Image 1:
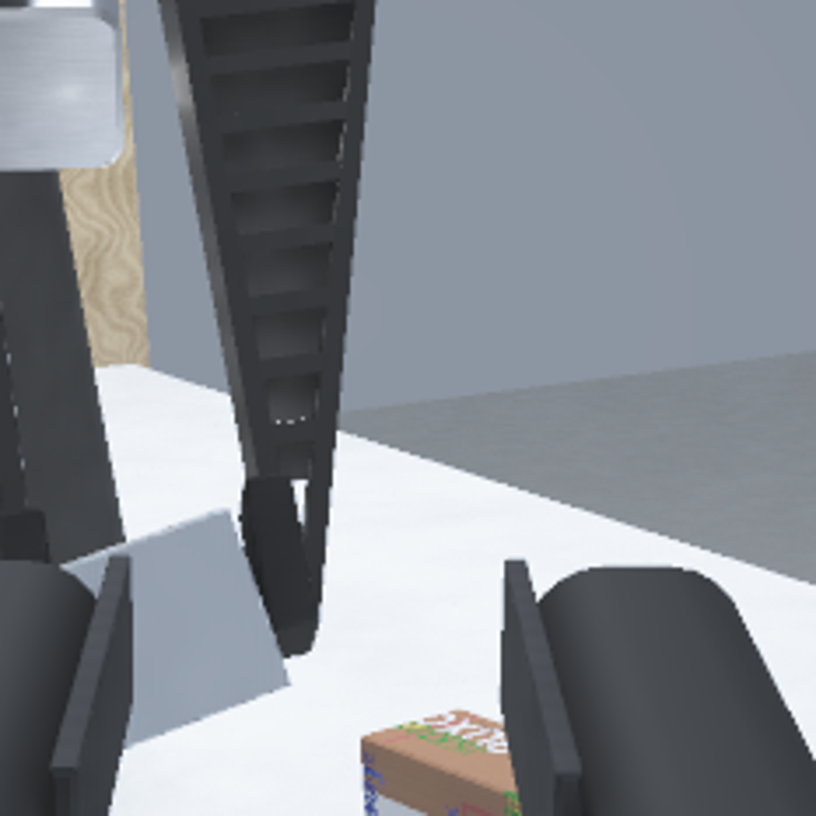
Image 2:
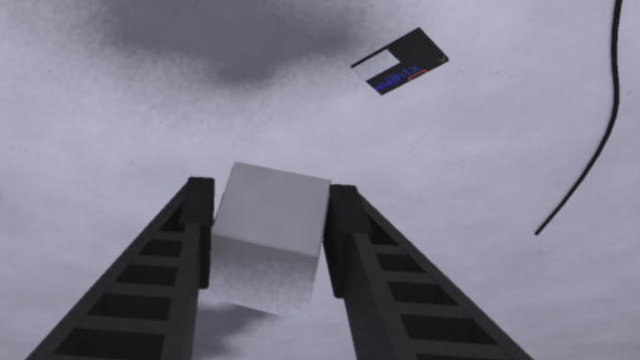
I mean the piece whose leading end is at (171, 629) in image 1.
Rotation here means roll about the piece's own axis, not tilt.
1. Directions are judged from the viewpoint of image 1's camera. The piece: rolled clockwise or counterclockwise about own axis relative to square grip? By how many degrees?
12° counterclockwise
